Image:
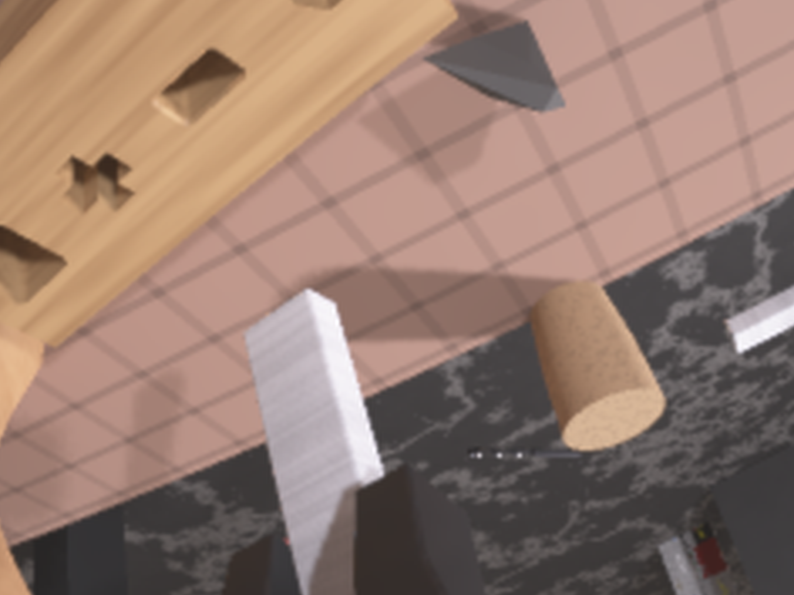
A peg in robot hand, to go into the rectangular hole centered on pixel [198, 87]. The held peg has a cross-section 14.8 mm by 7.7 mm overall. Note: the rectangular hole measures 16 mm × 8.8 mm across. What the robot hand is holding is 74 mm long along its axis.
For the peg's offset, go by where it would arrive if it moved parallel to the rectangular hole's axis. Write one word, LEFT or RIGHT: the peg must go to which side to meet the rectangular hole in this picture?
LEFT
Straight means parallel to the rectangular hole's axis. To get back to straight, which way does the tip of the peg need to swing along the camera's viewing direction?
Away from the camera
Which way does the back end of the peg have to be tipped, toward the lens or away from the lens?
Toward the lens
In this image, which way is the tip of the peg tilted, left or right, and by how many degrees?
Left, 3 degrees
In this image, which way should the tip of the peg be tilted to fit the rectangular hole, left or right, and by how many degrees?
Right, 3 degrees
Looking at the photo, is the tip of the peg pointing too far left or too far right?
It's pointing too far left.
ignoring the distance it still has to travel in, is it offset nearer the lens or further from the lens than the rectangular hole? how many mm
further from the lens, 16.6 mm
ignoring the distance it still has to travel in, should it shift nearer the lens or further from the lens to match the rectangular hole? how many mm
nearer the lens, 16.6 mm
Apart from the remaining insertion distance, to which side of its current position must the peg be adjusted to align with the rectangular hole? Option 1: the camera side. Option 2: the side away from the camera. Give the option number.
1
